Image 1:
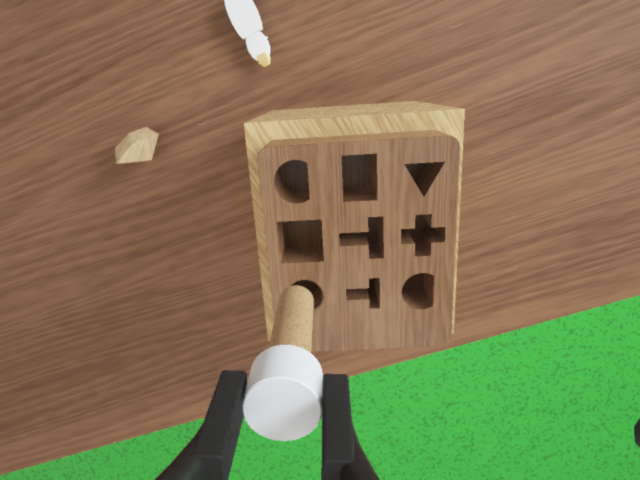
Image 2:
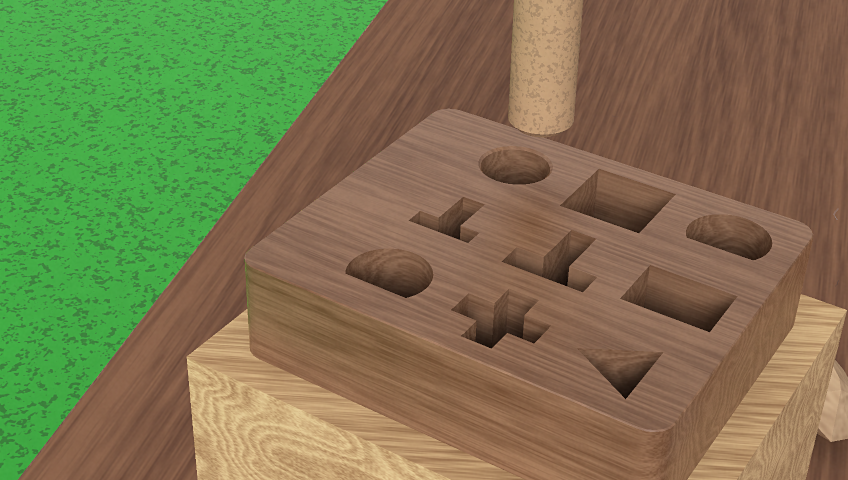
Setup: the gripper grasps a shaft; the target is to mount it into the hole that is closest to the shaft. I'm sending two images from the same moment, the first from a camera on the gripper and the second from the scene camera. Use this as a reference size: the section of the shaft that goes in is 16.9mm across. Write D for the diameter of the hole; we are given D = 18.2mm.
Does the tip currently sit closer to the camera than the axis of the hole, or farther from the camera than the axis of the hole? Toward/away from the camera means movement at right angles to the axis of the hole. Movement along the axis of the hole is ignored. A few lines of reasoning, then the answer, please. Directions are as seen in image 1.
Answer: Image 1: tip at [296, 299], hole at [304, 296]
Image 2: tip at [540, 125], hole at [515, 164]
Let g be the gap along the axis, d the offset away from image 1's camera, and s the offset to the right in image 1
s ≈ -4.0 mm
In image 1 it looks 1.6 mm out along the axis: 0.45 g + 0.89 d + 0.02 s = 1.6
In image 2 it looks 10.6 mm out along the axis: 0.86 g + 0.31 d - 0.41 s = 10.6
Solving: g = 11.9 mm, d = -4.1 mm
Answer: Closer
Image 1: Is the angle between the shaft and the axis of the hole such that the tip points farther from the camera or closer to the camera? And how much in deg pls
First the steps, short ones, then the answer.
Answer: Tip at [296, 299]
50 mm back along its center line: [288, 362]
If it were straight, that would be at [288, 359]
The difference has a component of 2.2 px farther from the camera
At about 2.26 px/mm, that's 2.2 / 2.26 = 1.0 mm
Its back end leans asin(1.0 / 50) = 1° that way, so its tip points closer to the camera
Answer: 1° closer
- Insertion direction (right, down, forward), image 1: [0.03, -0.33, 0.94]
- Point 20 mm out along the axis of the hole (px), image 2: [520, 97]
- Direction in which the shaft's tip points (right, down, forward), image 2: [-0.01, 0.84, 0.55]
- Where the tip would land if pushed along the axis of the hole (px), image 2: [537, 164]
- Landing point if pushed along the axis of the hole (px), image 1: [297, 288]
